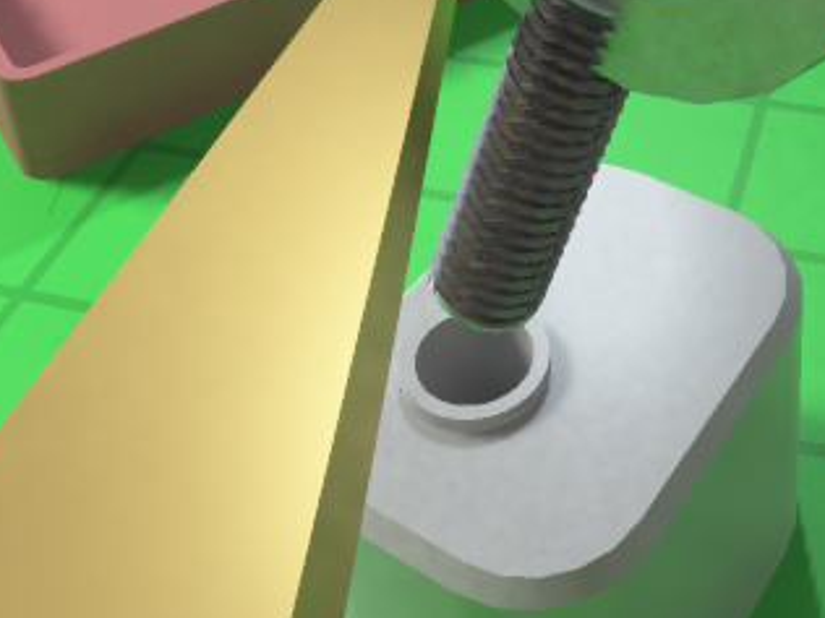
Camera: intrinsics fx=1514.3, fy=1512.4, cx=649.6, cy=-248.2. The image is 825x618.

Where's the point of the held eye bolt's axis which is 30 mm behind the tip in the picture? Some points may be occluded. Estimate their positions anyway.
(594, 6)
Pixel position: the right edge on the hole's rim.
(533, 346)
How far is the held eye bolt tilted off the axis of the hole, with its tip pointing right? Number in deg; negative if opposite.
-20
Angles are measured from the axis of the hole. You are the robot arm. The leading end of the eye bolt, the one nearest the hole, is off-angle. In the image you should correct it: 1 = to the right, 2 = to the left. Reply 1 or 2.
1
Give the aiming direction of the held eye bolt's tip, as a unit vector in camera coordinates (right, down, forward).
[-0.32, 0.85, 0.42]
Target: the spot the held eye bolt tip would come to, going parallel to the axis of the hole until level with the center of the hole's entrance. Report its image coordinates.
(499, 429)
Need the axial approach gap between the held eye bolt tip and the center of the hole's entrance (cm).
1.73 cm
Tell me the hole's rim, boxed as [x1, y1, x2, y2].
[414, 310, 534, 405]
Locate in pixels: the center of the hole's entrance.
(474, 356)
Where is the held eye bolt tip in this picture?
(484, 287)
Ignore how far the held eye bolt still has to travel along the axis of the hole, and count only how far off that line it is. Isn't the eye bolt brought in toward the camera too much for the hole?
Yes
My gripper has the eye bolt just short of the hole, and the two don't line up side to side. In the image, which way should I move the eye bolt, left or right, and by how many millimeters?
Left, 1.5 mm
